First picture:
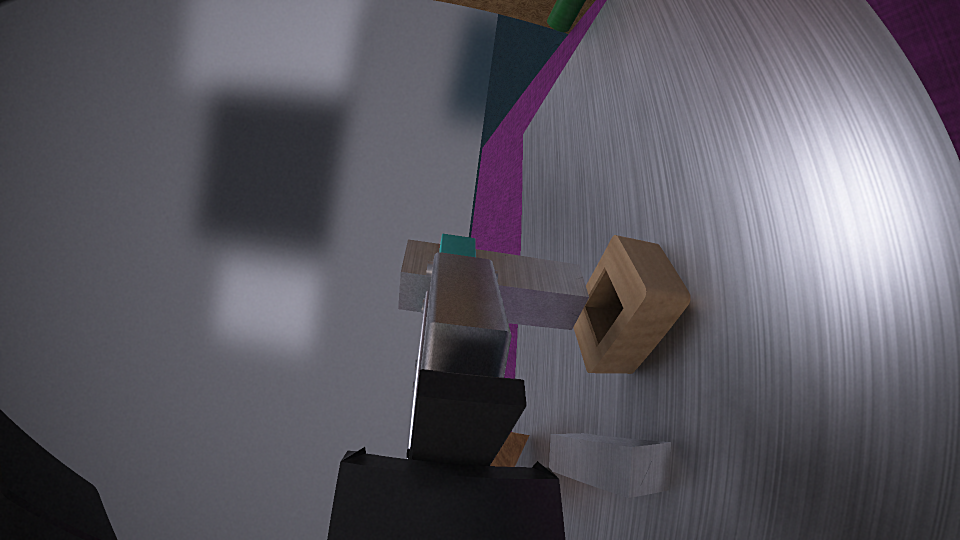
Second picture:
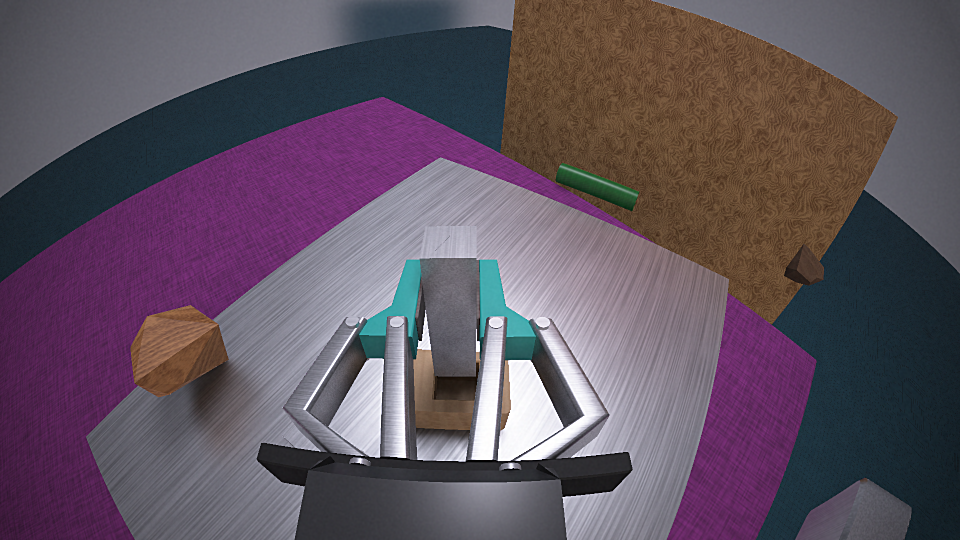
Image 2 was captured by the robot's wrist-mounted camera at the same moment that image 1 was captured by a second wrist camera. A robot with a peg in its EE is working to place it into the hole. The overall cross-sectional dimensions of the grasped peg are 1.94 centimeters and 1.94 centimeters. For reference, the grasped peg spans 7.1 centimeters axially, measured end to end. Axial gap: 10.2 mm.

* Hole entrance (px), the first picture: [601, 307]
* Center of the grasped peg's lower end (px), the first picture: [575, 297]
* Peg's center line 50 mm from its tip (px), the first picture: [456, 281]
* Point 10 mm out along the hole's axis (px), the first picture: [580, 304]
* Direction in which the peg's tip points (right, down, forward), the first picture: [0.98, 0.14, 0.12]
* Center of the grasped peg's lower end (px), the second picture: [455, 360]
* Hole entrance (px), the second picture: [457, 379]
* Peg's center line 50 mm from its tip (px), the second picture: [451, 284]
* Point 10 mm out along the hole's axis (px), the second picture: [457, 369]
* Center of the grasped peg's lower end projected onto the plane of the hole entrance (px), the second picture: [455, 370]
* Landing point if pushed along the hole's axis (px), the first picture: [596, 299]
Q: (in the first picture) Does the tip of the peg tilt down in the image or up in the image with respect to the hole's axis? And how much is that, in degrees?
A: Down, 1 degree
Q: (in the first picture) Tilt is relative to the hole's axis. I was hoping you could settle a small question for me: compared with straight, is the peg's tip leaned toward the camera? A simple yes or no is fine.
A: Yes
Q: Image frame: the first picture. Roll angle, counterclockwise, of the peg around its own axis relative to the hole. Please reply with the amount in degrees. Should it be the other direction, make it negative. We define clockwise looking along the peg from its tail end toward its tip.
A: 0
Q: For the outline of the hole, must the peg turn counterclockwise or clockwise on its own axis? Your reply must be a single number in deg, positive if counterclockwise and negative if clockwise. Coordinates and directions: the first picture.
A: 0
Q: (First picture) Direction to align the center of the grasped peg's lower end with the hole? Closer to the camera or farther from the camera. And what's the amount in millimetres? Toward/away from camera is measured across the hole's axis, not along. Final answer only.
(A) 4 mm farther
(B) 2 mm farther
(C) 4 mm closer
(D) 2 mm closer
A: C
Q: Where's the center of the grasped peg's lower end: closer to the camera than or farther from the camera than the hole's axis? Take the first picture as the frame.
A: Farther
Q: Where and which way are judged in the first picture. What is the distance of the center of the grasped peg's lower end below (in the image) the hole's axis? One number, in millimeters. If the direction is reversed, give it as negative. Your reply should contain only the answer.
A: -3
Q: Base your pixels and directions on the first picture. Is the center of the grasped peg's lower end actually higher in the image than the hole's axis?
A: Yes
